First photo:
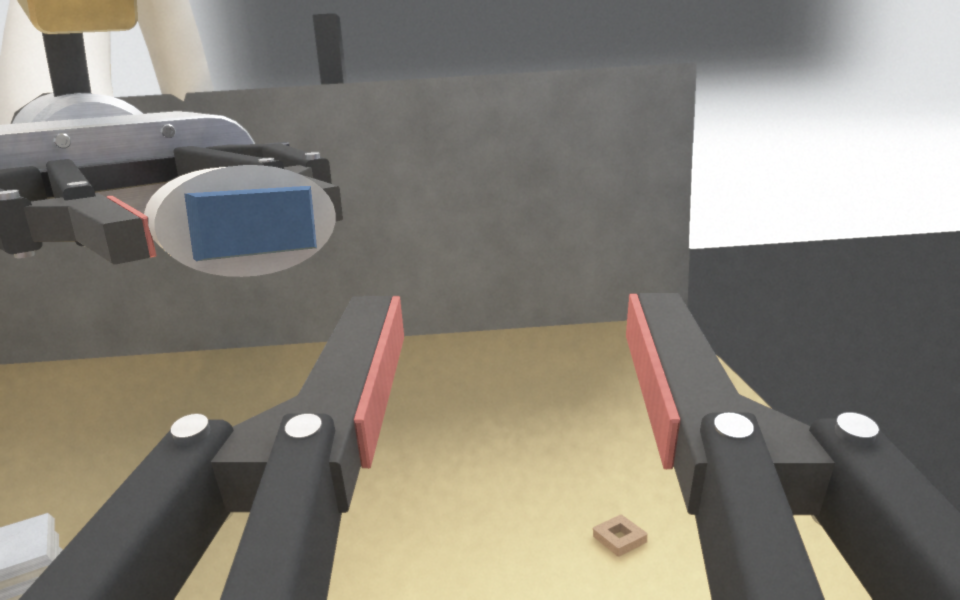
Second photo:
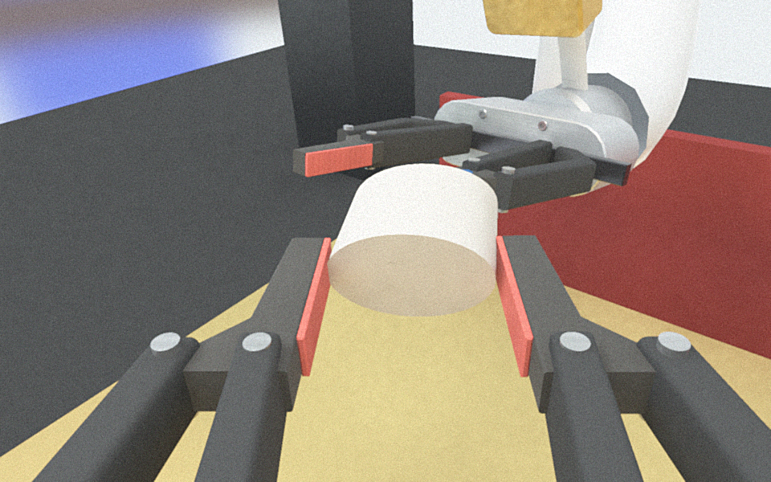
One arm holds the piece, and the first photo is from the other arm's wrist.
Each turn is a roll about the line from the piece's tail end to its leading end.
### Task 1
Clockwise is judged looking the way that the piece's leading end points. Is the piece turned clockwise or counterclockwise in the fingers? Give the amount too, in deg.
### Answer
counterclockwise, 5°
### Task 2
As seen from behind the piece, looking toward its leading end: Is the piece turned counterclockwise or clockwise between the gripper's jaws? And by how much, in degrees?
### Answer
counterclockwise, 5°
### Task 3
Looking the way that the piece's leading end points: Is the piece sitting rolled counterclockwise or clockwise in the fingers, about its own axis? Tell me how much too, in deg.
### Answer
counterclockwise, 5°
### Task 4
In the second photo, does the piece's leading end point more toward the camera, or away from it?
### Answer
away
